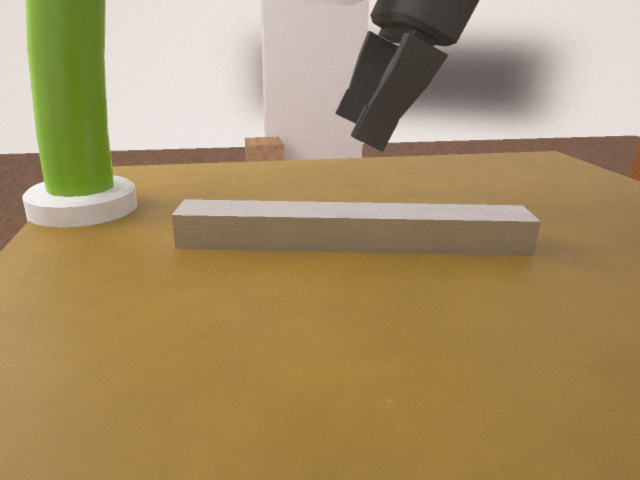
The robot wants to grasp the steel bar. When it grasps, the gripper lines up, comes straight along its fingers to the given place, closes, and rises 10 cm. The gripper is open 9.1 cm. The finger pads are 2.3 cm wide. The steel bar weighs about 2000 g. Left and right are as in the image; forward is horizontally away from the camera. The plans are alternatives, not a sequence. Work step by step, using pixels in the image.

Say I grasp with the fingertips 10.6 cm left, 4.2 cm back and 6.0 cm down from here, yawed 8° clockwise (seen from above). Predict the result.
Open fingertips: (199, 241) and (229, 199)
Their height above the table: 1.8 cm
Way in: clear.
The fingers overlap it by 1.5 cm from their tips.
Width at the pads: 3.6 cm
Once gripped, the pads press on it head-on.
Weight: about 2000 g
Center of mass: (353, 226)
That's more twist than the pads can resist.
Answer: It swings in the fingers, since they grip too far from its center of mass.

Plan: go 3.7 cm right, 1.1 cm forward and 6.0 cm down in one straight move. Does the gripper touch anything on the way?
Path of the gripper's tip: (356, 130) to (396, 199)
Height above the table: 7.8 cm to 1.8 cm
After 5.5 cm, a finger hits the steel bar at (415, 210).
Answer: Yes
